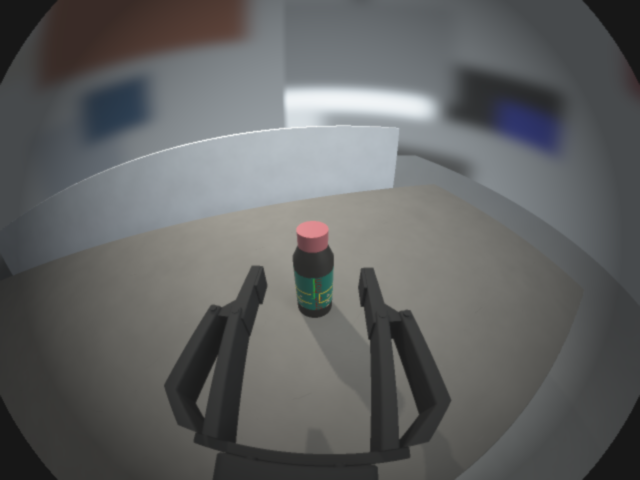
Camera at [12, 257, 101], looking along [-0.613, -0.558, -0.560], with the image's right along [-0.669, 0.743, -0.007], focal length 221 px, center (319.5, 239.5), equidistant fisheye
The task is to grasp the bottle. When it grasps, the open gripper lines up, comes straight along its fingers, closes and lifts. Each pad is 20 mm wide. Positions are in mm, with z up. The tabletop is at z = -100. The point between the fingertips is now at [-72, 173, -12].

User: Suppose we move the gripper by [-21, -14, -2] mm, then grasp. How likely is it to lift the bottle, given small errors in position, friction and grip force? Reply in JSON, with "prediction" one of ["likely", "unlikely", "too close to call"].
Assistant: {"prediction": "unlikely"}

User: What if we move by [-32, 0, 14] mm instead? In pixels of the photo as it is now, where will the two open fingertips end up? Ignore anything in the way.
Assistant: [295, 243] and [382, 243]

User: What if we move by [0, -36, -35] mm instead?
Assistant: [249, 284] and [323, 287]

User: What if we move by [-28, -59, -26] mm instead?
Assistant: [257, 254] and [324, 255]

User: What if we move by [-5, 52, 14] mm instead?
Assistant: [321, 296] and [431, 293]

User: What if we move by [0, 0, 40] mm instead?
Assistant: [256, 230] and [365, 231]

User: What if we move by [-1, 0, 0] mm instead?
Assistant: [266, 275] and [359, 277]
